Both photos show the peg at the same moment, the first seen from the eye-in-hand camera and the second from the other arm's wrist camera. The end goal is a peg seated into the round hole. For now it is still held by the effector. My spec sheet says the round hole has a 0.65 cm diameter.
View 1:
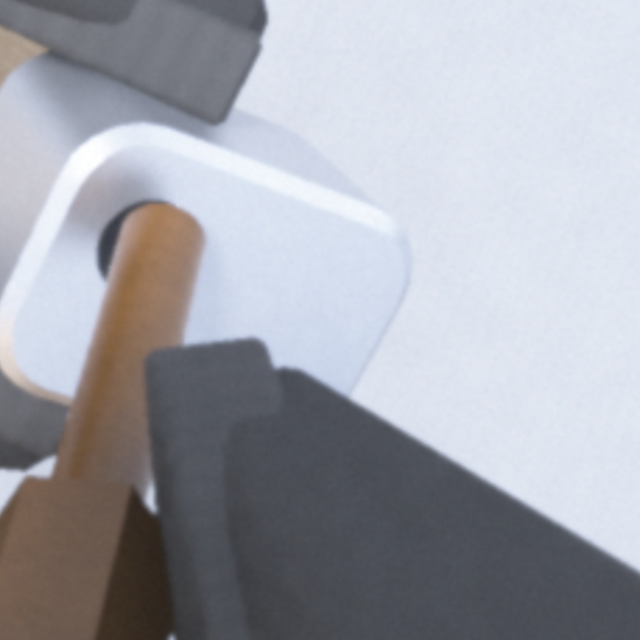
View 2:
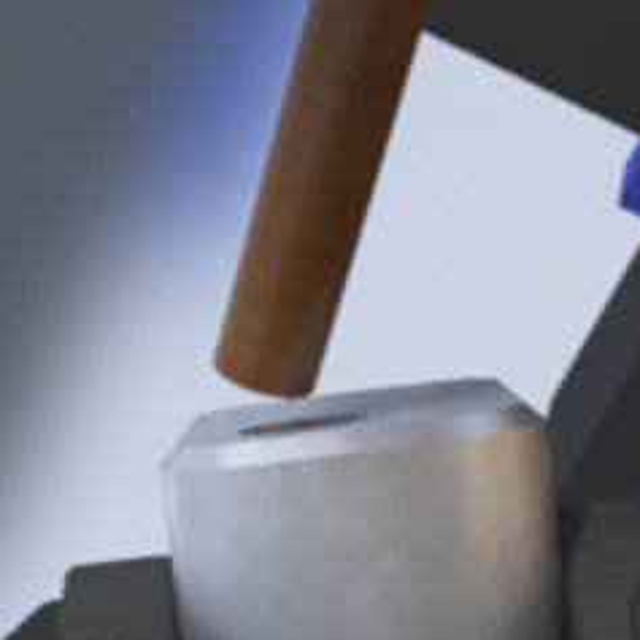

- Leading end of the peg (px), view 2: (264, 374)
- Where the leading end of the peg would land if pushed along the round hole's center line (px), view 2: (271, 429)
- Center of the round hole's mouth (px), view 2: (303, 424)
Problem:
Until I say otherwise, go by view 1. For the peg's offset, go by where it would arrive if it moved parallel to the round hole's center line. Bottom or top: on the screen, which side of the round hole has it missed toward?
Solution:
top
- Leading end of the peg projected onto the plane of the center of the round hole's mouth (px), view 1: (149, 222)
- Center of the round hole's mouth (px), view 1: (146, 249)
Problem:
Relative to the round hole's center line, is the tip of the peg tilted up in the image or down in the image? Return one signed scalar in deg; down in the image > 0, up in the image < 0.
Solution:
-12
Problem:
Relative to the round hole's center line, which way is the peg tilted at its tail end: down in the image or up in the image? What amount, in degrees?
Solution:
12° down
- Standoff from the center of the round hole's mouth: 0.27 cm
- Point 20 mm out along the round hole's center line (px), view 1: (264, 392)
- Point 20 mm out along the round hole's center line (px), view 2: (252, 5)
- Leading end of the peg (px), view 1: (163, 239)
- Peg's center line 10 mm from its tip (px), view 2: (319, 180)
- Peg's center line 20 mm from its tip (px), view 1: (107, 453)
